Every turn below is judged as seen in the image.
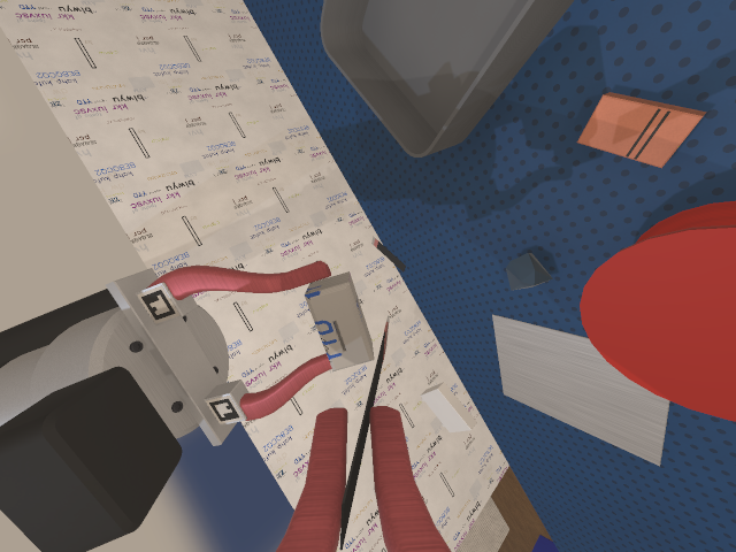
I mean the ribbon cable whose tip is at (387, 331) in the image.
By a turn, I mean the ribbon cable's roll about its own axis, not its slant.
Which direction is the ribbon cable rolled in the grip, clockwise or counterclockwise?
clockwise
